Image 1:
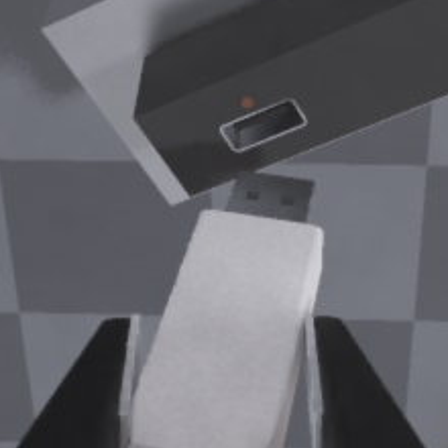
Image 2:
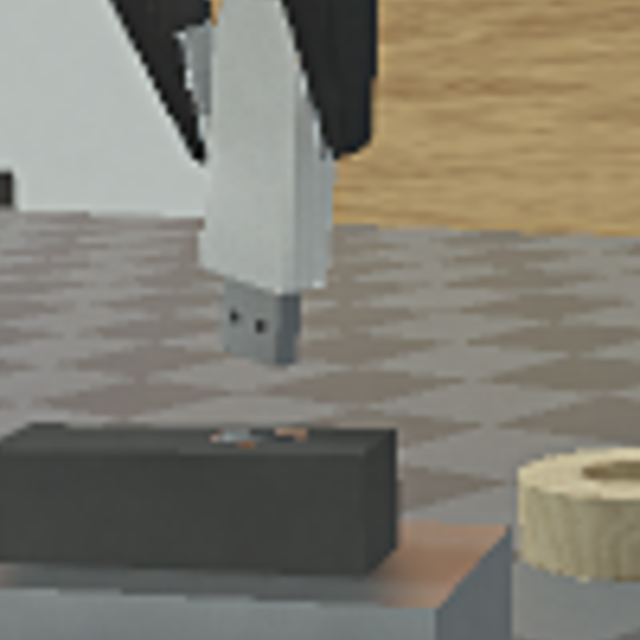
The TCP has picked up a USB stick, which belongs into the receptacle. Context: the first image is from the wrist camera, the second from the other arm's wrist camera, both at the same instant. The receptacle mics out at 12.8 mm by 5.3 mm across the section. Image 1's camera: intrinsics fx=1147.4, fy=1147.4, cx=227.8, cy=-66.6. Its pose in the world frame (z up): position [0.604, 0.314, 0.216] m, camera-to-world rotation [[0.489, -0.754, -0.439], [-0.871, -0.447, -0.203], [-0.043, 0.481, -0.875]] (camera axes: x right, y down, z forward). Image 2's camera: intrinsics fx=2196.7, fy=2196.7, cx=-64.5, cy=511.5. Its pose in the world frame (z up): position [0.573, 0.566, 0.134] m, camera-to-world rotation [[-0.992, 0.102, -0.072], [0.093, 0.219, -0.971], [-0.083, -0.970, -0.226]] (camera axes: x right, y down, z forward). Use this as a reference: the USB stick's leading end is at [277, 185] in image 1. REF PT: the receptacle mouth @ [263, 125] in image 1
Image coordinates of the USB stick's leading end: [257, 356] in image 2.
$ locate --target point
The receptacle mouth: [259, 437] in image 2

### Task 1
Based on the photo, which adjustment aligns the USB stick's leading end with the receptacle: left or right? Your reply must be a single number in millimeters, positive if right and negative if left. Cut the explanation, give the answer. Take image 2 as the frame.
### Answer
-0.4

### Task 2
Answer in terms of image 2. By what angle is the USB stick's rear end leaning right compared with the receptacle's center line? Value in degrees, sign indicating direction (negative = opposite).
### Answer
6

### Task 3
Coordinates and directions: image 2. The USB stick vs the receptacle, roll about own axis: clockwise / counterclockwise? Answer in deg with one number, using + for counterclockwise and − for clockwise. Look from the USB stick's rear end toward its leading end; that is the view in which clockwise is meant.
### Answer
-28

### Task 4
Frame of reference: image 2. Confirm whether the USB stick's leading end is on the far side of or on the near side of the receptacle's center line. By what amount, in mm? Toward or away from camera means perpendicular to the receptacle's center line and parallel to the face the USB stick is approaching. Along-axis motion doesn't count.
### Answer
Far side, 3.5 mm

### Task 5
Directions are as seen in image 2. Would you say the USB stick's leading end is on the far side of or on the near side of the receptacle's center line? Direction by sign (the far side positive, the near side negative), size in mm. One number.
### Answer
3.5

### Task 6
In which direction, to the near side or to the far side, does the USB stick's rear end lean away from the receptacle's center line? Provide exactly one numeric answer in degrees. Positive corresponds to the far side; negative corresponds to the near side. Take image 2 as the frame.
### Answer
-8
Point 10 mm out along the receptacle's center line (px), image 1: [262, 166]
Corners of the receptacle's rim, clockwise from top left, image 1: [220, 128], [290, 99], [306, 122], [236, 151]
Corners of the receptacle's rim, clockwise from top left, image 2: [211, 440], [223, 433], [307, 434], [296, 442]
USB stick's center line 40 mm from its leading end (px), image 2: [275, 82]
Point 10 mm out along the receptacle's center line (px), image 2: [255, 369]
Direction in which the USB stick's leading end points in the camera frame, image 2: [-0.01, 0.93, 0.38]
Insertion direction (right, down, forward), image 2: [0.08, 0.97, 0.23]
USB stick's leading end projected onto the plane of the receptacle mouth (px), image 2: [261, 432]
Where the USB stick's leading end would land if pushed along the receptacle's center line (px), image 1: [277, 139]
